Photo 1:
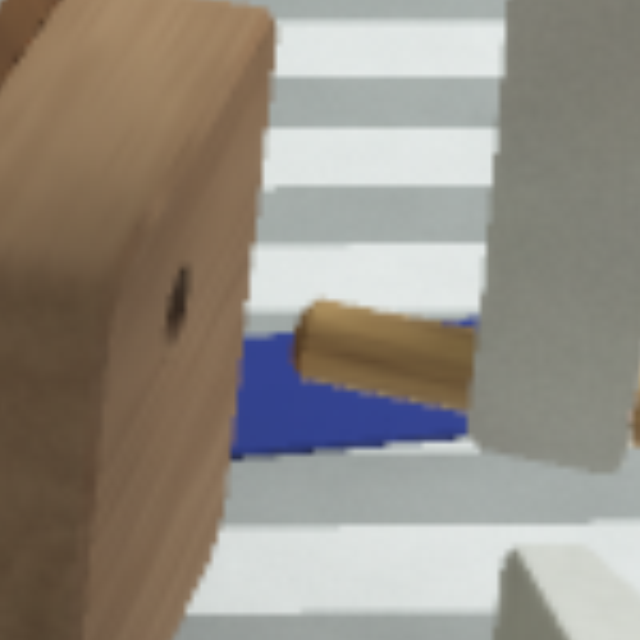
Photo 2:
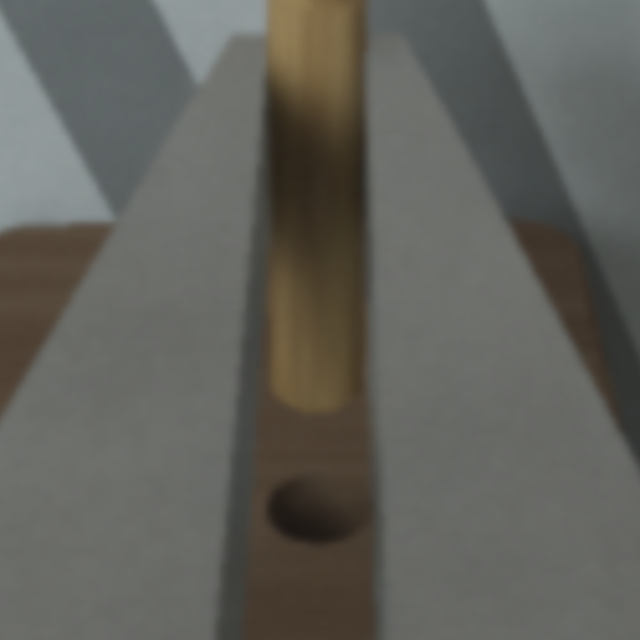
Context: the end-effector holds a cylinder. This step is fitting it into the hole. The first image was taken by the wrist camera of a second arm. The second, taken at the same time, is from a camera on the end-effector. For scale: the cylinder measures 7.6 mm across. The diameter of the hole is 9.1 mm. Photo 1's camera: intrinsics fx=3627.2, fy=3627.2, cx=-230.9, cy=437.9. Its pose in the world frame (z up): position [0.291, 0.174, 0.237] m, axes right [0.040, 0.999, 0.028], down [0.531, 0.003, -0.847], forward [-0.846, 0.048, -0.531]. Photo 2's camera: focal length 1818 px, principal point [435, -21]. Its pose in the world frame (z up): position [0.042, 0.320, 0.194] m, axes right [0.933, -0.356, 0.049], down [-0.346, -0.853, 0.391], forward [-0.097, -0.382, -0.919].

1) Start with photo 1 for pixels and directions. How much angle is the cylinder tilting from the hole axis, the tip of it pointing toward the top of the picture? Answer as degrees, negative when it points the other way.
0
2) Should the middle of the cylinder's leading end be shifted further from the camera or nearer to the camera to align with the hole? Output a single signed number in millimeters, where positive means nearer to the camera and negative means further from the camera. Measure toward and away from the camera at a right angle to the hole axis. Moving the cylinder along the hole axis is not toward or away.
0
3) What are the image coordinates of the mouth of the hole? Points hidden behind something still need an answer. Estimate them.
[176, 313]
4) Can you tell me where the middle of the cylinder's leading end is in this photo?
[298, 336]
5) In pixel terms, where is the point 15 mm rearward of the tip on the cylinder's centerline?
[460, 368]
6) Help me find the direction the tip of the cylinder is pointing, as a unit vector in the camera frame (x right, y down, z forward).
[-0.94, -0.20, 0.27]
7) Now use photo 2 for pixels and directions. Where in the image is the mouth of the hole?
[319, 507]
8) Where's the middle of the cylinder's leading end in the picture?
[317, 394]
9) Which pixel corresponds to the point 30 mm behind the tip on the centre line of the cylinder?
[316, 62]
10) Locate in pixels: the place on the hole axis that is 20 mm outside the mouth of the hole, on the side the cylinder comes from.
[318, 304]
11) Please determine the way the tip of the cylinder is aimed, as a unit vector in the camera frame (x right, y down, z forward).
[-0.02, 0.92, 0.39]
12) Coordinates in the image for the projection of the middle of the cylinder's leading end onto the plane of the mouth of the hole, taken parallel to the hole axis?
[318, 508]
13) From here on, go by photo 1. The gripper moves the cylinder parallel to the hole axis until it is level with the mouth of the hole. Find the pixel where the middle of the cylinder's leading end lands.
[176, 312]
